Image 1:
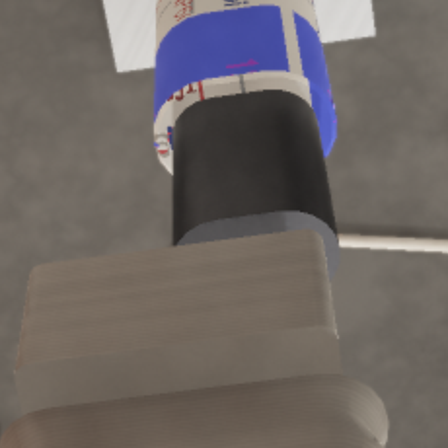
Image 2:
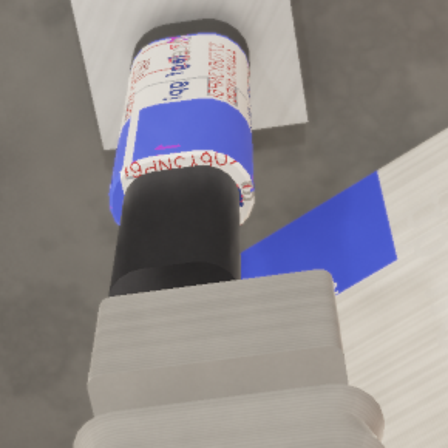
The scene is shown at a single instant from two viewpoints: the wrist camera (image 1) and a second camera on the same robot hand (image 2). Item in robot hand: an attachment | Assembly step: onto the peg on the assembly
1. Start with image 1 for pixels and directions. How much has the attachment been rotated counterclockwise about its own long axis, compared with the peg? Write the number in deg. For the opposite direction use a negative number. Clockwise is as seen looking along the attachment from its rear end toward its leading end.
0
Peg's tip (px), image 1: [255, 260]
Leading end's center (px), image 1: [190, 337]
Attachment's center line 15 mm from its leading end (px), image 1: [191, 437]
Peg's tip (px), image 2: [174, 300]
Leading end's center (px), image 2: [227, 355]
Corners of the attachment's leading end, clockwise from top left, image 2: [97, 297], [331, 266], [352, 411], [130, 438]
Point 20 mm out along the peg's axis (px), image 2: [168, 395]
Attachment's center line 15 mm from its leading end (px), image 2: [228, 434]
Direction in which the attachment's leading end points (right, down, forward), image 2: [0.00, -0.37, 0.93]
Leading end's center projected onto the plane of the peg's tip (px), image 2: [227, 297]
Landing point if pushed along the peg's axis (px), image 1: [189, 264]
